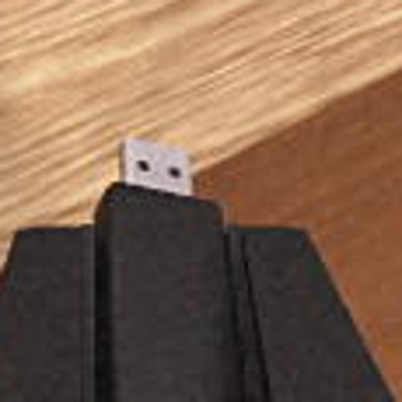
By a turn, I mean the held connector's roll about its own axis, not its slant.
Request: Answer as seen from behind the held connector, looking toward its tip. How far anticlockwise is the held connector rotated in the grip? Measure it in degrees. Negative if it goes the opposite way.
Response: -18

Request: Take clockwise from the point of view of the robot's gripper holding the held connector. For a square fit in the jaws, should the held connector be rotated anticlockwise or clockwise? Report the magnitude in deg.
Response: 18° anticlockwise

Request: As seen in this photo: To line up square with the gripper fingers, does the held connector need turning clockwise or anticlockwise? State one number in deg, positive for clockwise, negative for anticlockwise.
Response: -18
